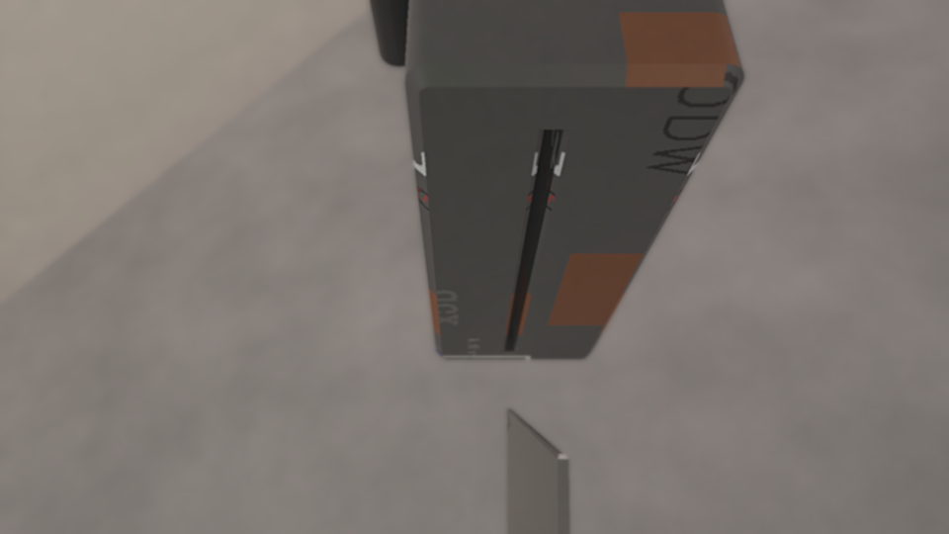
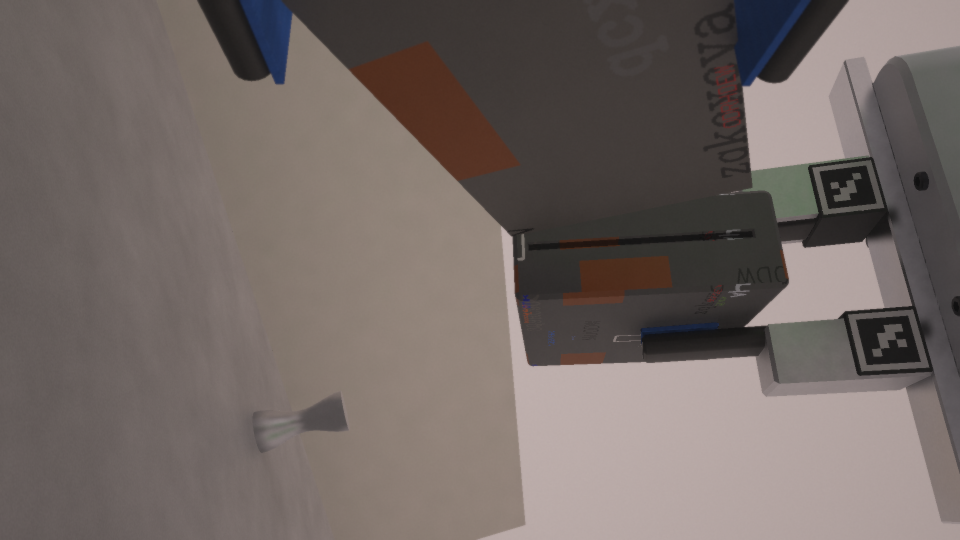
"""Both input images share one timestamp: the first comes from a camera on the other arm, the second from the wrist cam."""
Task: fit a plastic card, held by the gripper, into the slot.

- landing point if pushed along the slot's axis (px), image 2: (616, 241)
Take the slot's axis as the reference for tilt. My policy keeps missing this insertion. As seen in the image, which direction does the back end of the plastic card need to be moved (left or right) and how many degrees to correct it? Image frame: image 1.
Right, 3 degrees
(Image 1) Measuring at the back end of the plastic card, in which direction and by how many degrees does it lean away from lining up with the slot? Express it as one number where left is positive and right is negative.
+3°
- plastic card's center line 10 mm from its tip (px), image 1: (526, 512)
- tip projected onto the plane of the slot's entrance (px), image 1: (520, 298)
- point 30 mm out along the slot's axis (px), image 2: (656, 181)
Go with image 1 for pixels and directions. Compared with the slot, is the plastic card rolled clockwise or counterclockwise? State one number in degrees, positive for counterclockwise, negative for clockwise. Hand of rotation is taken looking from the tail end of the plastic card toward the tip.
0
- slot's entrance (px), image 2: (638, 240)
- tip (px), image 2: (622, 212)
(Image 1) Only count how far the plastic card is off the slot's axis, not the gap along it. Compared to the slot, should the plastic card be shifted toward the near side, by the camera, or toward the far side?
Toward the near side, 5 mm.
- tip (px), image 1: (526, 423)
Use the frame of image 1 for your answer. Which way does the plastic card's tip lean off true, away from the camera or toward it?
Toward
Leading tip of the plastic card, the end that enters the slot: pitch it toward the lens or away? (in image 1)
Away
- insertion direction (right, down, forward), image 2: [0.13, 0.36, 0.93]
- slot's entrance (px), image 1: (524, 279)
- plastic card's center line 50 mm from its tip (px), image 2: (553, 82)
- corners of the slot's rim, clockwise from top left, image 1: (543, 138), (562, 138), (514, 352), (504, 352)
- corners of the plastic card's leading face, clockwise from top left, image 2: (516, 232), (744, 185), (745, 189), (517, 235)
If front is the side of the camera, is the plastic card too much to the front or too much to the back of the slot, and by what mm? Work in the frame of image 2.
Too much to the front, 2 mm.
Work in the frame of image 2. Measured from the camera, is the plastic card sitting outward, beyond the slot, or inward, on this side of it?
Inward
